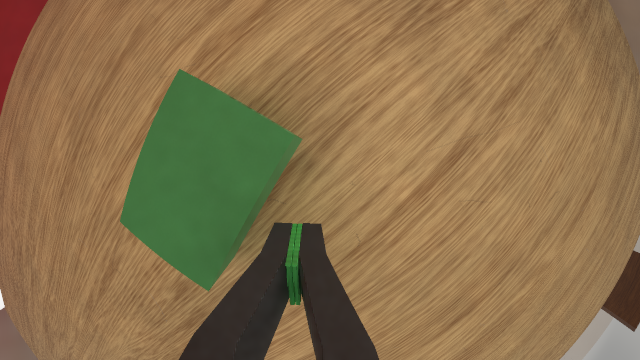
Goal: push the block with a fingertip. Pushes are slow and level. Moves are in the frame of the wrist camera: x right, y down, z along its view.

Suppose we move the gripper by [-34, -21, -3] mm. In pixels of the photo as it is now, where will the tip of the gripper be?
[225, 199]

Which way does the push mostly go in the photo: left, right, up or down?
left

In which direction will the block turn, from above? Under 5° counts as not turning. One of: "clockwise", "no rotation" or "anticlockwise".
no rotation

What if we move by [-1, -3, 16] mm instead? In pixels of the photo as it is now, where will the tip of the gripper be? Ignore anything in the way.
[299, 229]

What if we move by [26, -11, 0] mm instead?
[355, 220]

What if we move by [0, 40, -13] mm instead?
[298, 331]
